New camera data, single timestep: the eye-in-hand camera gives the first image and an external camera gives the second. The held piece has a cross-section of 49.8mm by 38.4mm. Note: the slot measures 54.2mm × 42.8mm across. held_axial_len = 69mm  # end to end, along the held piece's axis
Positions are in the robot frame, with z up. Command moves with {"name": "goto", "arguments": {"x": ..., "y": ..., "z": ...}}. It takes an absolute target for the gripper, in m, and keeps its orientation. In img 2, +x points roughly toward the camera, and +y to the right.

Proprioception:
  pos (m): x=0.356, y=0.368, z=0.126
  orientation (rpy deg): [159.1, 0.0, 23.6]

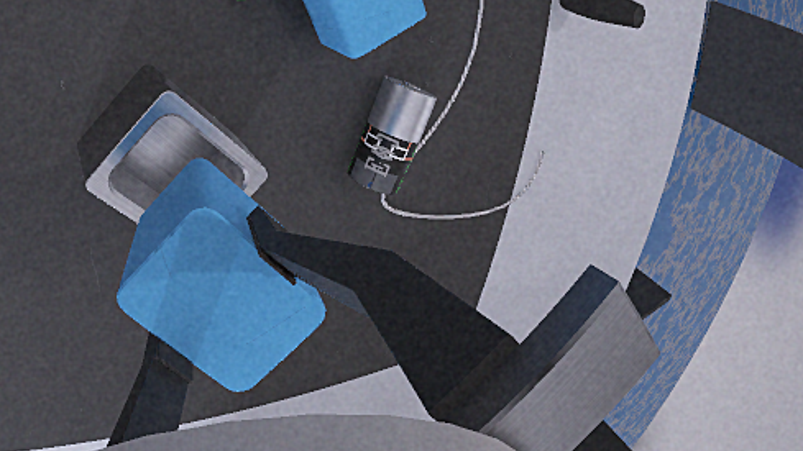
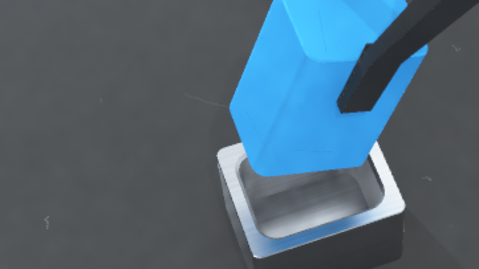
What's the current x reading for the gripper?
0.356
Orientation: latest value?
[159.1, 0.0, 23.6]
